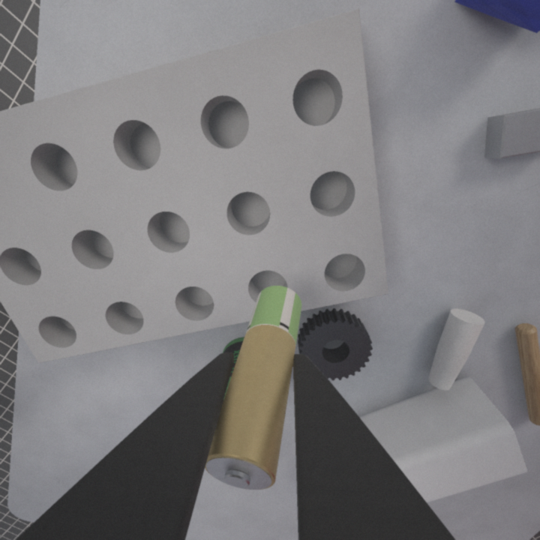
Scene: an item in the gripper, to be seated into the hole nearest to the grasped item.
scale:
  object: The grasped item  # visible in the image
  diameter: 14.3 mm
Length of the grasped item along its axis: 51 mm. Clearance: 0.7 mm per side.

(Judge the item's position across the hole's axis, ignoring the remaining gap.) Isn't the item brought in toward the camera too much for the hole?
Yes
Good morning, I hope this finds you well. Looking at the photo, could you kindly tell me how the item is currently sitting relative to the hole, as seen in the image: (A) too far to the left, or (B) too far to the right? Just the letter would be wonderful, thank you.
B
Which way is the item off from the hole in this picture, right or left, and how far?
Right, 4.2 mm
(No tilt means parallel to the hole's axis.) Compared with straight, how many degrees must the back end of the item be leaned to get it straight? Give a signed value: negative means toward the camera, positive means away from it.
-13.9°
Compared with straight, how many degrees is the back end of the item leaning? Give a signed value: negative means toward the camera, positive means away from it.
+13.9°
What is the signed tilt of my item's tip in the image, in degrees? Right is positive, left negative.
9.9°
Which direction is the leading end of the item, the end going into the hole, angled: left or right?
right
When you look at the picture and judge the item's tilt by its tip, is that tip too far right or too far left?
The tip is too far right.
